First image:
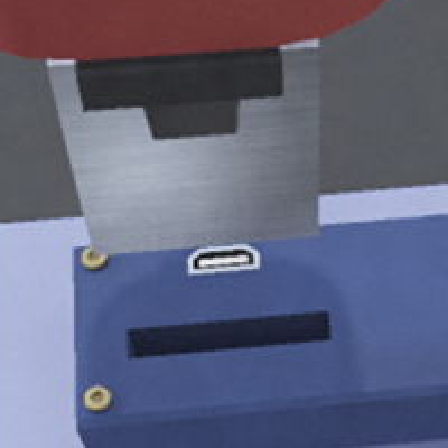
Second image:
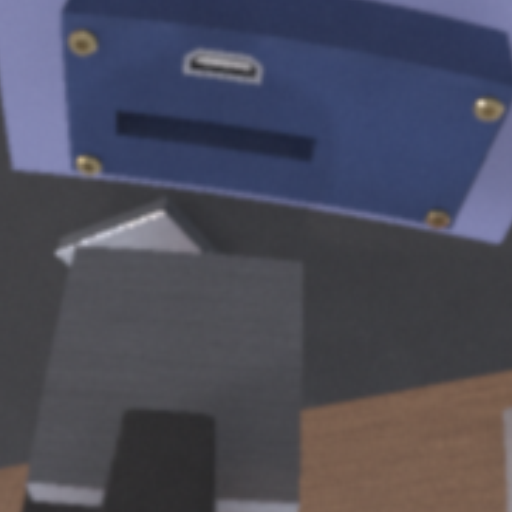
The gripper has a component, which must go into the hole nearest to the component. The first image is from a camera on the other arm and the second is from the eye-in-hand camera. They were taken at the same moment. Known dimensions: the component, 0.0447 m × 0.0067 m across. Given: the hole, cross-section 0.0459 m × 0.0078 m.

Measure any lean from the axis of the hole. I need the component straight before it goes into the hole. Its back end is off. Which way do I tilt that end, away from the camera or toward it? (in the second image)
Away from the camera.
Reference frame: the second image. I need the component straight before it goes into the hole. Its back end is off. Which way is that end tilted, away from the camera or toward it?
Toward the camera.
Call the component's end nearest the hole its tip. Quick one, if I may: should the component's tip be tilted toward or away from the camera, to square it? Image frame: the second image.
Toward
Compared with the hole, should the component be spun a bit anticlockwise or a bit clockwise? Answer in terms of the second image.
clockwise
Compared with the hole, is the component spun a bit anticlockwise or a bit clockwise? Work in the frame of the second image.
anticlockwise
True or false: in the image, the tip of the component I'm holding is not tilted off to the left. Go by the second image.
False
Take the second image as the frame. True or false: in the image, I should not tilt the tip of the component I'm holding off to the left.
True
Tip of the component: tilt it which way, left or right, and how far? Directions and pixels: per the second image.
3° to the right
